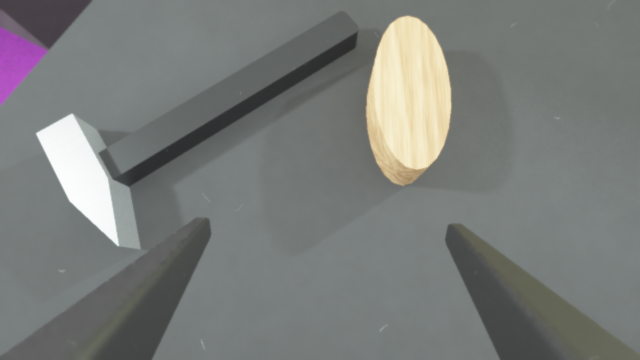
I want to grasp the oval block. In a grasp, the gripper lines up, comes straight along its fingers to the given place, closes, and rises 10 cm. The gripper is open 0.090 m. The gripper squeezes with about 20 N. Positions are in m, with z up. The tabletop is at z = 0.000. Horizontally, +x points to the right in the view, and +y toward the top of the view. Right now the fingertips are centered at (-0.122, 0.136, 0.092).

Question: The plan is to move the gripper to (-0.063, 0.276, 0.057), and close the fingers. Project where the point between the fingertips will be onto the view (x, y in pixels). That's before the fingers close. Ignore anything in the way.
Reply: (423, 5)

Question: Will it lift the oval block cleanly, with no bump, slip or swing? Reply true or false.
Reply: false

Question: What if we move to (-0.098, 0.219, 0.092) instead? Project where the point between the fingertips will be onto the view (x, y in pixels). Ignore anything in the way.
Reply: (380, 46)

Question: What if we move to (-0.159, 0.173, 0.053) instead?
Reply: (257, 170)

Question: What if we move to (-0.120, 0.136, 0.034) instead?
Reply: (330, 244)

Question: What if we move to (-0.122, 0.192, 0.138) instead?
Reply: (329, 21)

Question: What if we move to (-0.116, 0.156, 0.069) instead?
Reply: (340, 194)

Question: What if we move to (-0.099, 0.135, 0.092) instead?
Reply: (388, 233)

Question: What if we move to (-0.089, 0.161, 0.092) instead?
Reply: (409, 168)

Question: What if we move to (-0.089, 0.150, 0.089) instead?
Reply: (411, 196)
